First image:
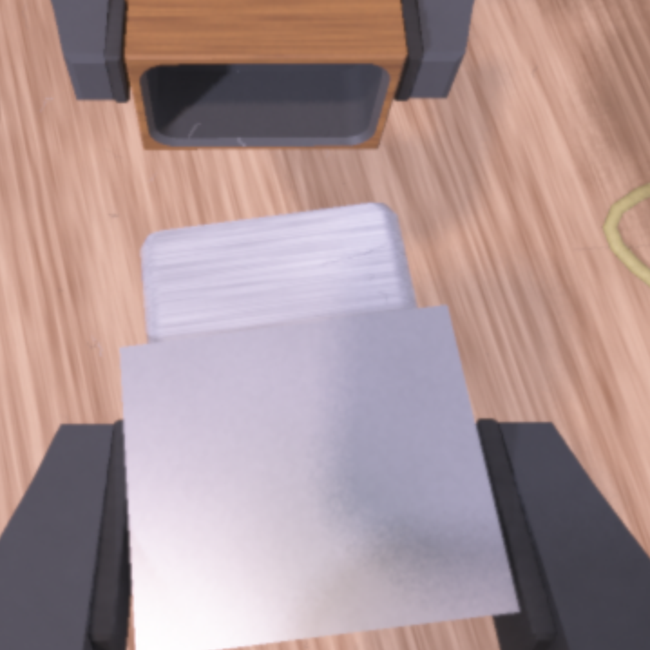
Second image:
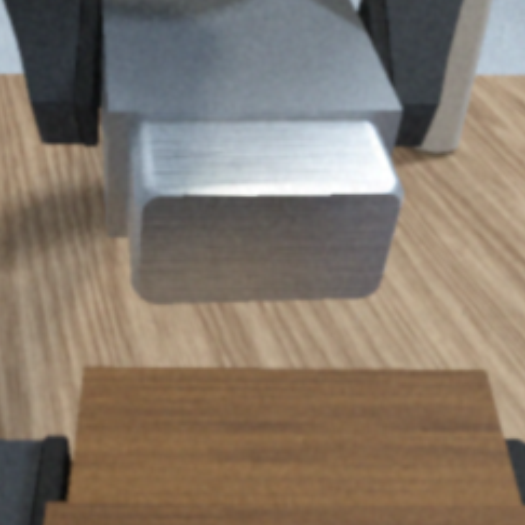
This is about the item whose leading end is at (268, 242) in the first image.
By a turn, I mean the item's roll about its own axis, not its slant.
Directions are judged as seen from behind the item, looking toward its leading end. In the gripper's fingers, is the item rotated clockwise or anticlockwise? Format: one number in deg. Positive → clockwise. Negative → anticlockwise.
-4
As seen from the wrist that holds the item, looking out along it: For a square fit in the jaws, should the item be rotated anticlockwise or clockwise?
Clockwise
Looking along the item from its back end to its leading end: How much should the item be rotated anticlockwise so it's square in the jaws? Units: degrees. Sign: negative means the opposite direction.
-4
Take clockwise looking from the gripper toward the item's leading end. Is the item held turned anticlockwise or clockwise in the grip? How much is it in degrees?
4° anticlockwise
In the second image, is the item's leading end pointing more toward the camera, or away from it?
Toward
